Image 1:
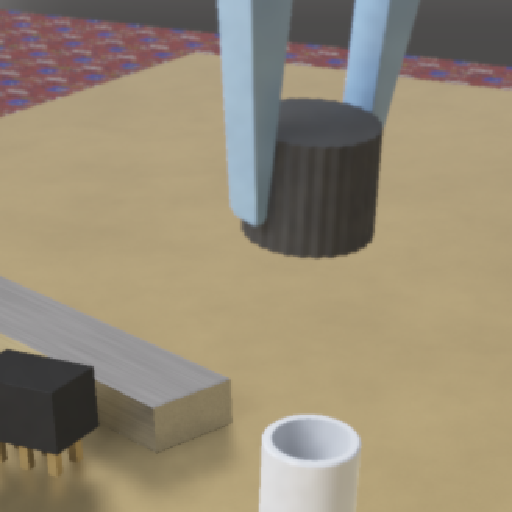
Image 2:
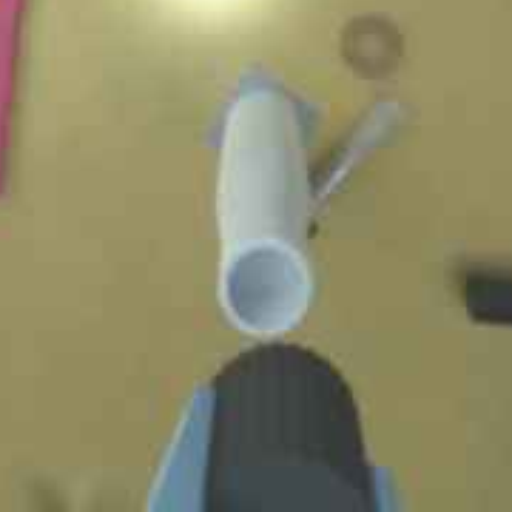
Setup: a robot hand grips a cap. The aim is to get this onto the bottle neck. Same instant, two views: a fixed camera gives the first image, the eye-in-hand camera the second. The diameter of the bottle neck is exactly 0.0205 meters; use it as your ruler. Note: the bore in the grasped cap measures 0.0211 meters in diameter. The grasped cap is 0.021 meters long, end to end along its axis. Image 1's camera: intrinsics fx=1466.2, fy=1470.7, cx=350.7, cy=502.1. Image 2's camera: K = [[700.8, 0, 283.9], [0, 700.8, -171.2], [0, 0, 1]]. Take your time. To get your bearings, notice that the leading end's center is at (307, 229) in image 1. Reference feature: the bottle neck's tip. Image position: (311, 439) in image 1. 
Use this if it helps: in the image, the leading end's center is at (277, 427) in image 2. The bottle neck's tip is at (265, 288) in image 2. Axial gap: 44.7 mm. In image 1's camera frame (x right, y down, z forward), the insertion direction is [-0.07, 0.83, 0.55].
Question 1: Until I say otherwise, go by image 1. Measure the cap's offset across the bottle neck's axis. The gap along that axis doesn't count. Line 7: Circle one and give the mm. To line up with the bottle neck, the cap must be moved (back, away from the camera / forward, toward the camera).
Forward, toward the camera, 2.3 mm

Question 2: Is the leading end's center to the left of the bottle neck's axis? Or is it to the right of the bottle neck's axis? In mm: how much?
3.1 mm left

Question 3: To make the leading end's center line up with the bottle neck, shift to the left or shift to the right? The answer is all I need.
Right

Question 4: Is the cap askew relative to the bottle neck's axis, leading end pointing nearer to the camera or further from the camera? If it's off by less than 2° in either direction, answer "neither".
neither

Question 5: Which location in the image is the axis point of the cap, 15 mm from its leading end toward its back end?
(312, 154)

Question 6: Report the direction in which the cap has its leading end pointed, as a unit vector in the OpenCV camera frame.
[-0.07, 0.82, 0.56]

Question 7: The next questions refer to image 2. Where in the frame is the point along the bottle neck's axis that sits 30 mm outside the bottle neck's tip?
(267, 385)

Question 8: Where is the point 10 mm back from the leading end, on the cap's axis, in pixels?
(279, 483)

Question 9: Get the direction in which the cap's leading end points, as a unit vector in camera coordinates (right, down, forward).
[-0.03, 0.07, 1.00]

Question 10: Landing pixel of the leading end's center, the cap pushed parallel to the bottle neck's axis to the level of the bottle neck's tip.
(271, 270)

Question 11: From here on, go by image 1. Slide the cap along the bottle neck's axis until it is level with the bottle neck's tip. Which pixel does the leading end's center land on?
(297, 432)

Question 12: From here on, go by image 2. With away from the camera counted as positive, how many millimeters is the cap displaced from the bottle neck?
-3.6 mm

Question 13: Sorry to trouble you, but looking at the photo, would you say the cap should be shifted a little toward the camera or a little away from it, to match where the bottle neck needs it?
away
